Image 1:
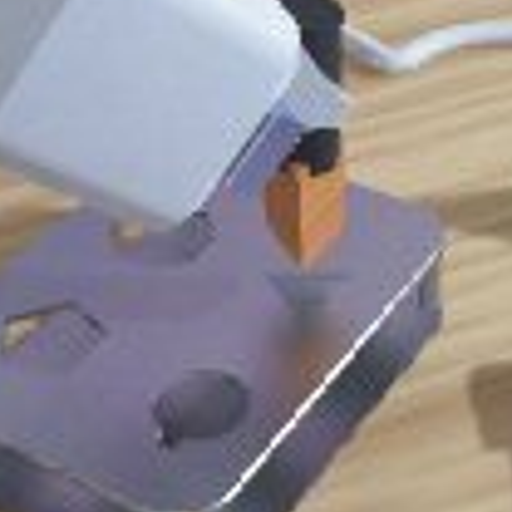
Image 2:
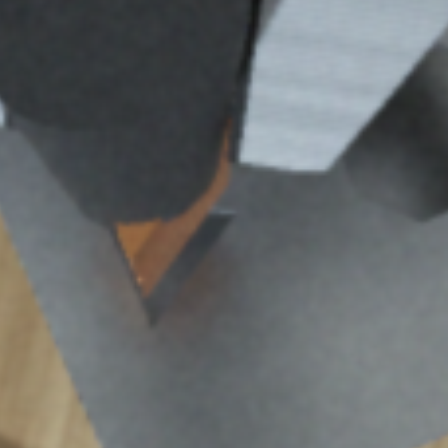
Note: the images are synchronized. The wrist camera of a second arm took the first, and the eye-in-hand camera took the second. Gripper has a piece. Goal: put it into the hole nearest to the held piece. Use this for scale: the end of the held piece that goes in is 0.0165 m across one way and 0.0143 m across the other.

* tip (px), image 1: (304, 250)
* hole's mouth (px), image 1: (306, 290)
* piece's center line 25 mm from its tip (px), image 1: (300, 150)
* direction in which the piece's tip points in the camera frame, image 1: [0.02, 0.73, 0.69]
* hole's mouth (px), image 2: (161, 245)
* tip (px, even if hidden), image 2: (156, 224)
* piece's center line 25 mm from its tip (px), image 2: (143, 162)
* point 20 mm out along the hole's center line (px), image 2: (153, 206)
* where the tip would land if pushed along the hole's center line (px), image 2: (160, 244)
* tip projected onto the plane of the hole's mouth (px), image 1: (306, 290)
